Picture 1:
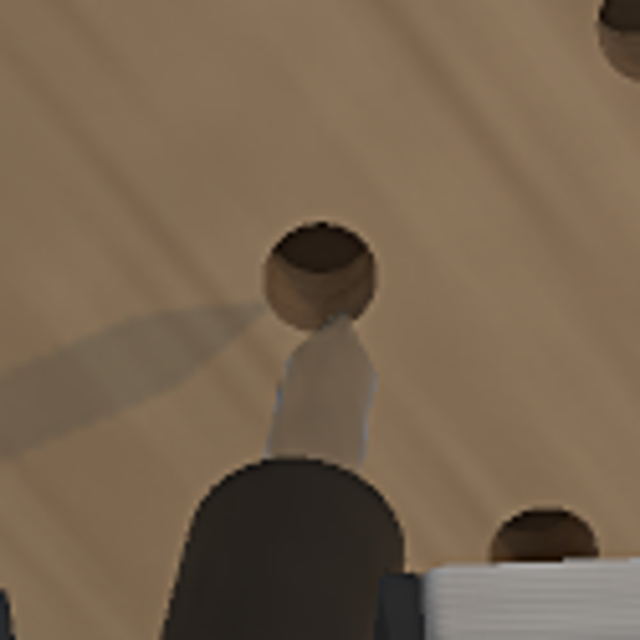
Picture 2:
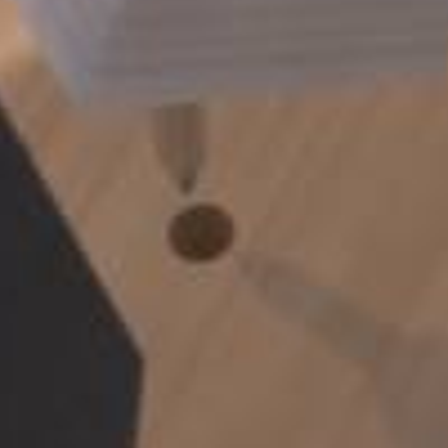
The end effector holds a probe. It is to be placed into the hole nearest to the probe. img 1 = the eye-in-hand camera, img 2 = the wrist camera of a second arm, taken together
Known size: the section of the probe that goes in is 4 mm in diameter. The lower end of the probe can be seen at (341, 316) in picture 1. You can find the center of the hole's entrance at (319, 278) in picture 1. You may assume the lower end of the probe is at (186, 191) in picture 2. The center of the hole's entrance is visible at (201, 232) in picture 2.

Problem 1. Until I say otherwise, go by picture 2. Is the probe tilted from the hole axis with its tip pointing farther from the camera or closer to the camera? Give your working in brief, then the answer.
If it were straight, the probe would be seen about 34° from end-on
It's seen about 31° from end-on
Its tail end leans 34 - 31 = 3° closer to the camera, so its tip points farther from the camera
So: farther
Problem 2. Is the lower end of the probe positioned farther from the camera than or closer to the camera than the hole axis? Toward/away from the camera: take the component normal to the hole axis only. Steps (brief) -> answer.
Picture 2: tip at (186, 191), hole at (201, 232)
Picture 1: tip at (341, 316), hole at (319, 278)
Let g be the gap along the axis, d the offset away from picture 2's camera, and s the offset to the right in picture 2
s ≈ -0.2 mm
In picture 2 it looks 3.3 mm out along the axis: 0.54 g + 0.84 d = 3.3
In picture 1 it looks 1.0 mm across the axis (right is positive): 0.98 d - 0.19 s = 1.0
Solving: g = 4.6 mm, d = 1.0 mm
So: farther
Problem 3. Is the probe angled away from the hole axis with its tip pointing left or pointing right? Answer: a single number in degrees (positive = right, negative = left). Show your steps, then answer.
Tip at (186, 191)
10 mm back along its center line: (179, 119)
If it were straight, that would be at (164, 115)
The difference has a component of 13.3 px right
At about 14.33 px/mm, that's 13.3 / 14.33 = 0.9 mm
Its tail end leans asin(0.9 / 10) = 5° that way, so its tip points left
So: -5
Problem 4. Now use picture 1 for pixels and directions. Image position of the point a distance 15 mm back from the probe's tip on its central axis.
(307, 490)
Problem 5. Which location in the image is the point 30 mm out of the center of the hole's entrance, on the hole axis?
(310, 592)
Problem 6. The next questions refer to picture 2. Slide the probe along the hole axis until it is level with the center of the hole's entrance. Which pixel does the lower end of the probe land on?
(195, 223)
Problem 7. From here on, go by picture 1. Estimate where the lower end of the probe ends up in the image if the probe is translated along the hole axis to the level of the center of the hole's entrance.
(341, 277)
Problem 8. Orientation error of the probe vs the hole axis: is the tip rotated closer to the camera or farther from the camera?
closer
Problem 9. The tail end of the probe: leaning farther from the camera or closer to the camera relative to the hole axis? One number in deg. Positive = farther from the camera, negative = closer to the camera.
+4
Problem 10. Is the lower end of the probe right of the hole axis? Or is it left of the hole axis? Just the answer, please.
right
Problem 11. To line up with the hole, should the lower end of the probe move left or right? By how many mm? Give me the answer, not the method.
1.0 mm left
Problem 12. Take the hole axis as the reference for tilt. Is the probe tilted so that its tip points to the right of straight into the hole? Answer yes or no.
yes
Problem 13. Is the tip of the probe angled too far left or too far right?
Too far right
